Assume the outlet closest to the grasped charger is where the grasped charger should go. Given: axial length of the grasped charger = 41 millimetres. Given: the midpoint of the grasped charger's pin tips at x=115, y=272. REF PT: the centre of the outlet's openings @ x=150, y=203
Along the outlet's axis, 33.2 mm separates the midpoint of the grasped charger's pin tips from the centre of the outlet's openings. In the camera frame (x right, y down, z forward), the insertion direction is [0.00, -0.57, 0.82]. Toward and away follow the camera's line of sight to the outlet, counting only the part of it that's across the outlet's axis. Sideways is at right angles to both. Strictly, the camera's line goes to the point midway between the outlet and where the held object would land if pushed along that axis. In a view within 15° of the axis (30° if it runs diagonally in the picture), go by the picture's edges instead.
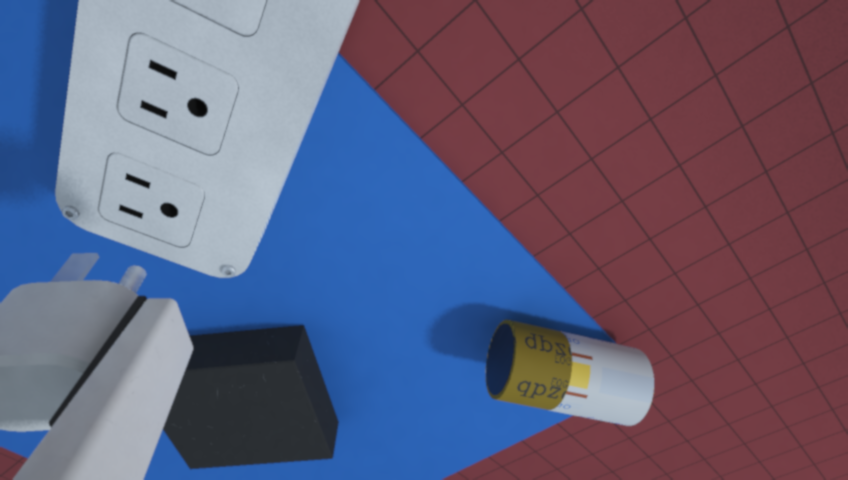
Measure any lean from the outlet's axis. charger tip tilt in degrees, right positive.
-4
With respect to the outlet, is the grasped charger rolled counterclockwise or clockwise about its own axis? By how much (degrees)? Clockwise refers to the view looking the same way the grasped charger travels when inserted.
Counterclockwise, 28°
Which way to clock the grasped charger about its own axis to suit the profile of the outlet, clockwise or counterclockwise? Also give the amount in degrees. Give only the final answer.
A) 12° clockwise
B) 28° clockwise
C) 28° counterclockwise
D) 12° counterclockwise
B
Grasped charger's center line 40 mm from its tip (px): x=34, y=395
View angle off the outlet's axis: 41°
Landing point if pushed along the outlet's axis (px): x=166, y=209
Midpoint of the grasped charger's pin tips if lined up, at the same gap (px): x=96, y=265
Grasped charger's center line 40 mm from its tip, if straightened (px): x=18, y=392
